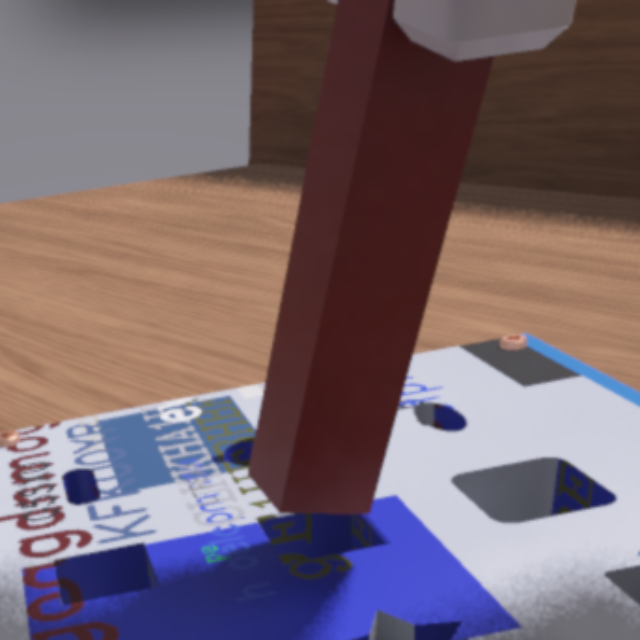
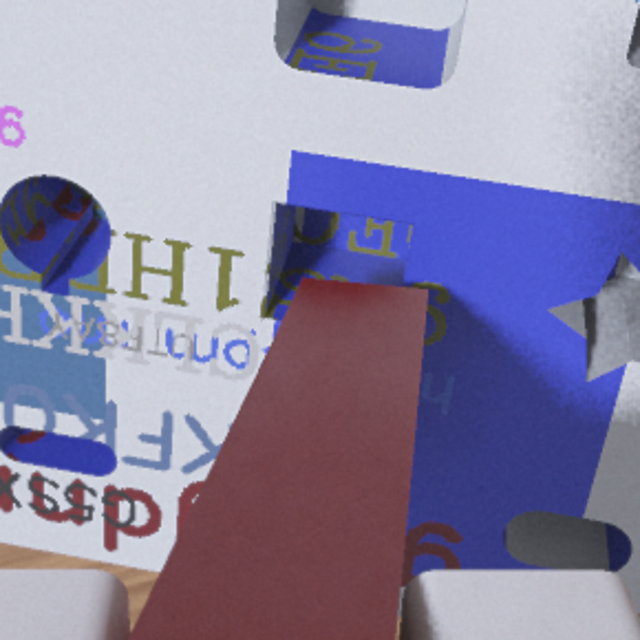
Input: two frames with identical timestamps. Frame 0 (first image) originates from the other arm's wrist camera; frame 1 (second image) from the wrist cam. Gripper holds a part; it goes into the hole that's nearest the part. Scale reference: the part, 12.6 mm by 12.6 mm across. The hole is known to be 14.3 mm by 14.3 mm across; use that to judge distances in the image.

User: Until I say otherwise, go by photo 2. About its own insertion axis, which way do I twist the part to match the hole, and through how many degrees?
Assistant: Clockwise, through 4.0 degrees.
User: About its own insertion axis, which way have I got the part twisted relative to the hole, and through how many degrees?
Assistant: Counterclockwise, through 4.0 degrees.
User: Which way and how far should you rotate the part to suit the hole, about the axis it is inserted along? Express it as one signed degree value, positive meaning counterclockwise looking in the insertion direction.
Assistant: -4.0°
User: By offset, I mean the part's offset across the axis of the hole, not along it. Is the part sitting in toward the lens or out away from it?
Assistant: out
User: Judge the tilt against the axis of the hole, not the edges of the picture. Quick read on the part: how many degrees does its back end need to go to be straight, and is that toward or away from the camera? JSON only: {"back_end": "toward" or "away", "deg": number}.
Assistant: {"back_end": "away", "deg": 14.5}
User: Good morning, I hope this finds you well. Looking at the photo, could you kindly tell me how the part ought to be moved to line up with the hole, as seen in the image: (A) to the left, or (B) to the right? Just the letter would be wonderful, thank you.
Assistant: A
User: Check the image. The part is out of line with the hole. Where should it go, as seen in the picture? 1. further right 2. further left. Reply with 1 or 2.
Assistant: 2
